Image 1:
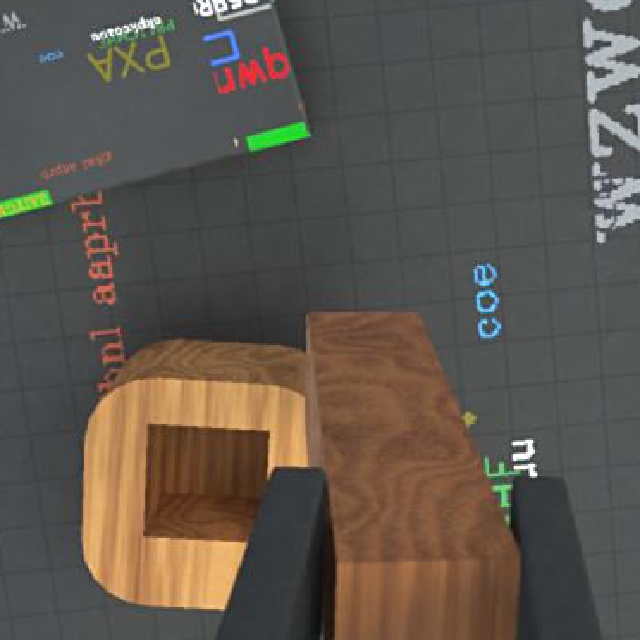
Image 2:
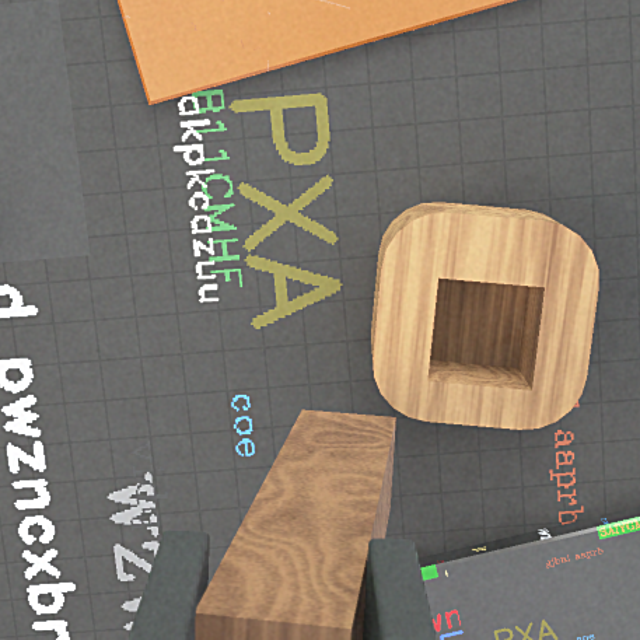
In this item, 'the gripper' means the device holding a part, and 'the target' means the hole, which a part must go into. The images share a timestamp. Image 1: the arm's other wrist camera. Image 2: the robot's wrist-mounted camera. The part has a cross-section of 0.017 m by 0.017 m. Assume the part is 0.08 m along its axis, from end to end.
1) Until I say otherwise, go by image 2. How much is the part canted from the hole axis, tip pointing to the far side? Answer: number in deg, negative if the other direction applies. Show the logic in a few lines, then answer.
Tip at (346, 458)
50 mm back along its center line: (307, 576)
If it were straight, that would be at (344, 579)
The difference has a component of 10.3 px to the near side
At about 6.97 px/mm, that's 10.3 / 6.97 = 1.5 mm
Its tail end leans asin(1.5 / 50) = 2° that way, so its tip points to the far side
Answer: 2

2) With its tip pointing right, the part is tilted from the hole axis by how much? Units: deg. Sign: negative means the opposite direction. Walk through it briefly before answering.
Tip at (346, 458)
50 mm back along its center line: (307, 576)
If it were straight, that would be at (344, 579)
The difference has a component of 35.0 px left
At about 7.37 px/mm, that's 35.0 / 7.37 = 4.7 mm
Its tail end leans asin(4.7 / 50) = 5° that way, so its tip points right
Answer: 5

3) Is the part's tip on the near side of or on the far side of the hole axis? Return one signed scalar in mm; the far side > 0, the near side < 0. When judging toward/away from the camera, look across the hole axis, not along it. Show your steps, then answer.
Image 2: tip at (346, 458), hole at (485, 334)
Image 1: tip at (361, 365), hole at (206, 484)
Let g be the gap along the axis, d the offset away from image 2's camera, and s the offset to the right in image 2
s ≈ -29.5 mm
In image 2 it looks 7.2 mm out along the axis: 0.24 g + 0.92 d + 0.29 s = 7.2
In image 1 it looks -23.6 mm out along the axis: 0.42 g - 0.76 d + 0.49 s = -23.6
Solving: g = 6.3 mm, d = 15.5 mm
Answer: 15.5

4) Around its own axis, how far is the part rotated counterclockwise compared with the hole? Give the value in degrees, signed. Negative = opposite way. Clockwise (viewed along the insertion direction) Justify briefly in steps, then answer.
Across its tip, its midline runs from (300, 454) to (393, 462)
Matched to the hole, that would run from (300, 453) to (393, 464)
So it's rolled about 2° counterclockwise
Answer: 2
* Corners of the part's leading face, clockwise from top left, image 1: (307, 311), (418, 312), (413, 417), (304, 418)
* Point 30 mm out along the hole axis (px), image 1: (174, 574)
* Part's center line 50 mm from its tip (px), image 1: (394, 505)
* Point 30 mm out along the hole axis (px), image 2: (509, 376)
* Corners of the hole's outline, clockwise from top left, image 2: (438, 278), (544, 287), (532, 390), (427, 381)
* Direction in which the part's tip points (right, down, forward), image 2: [0.11, -0.17, 0.98]
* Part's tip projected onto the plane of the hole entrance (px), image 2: (346, 447)
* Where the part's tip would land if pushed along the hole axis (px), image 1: (362, 352)
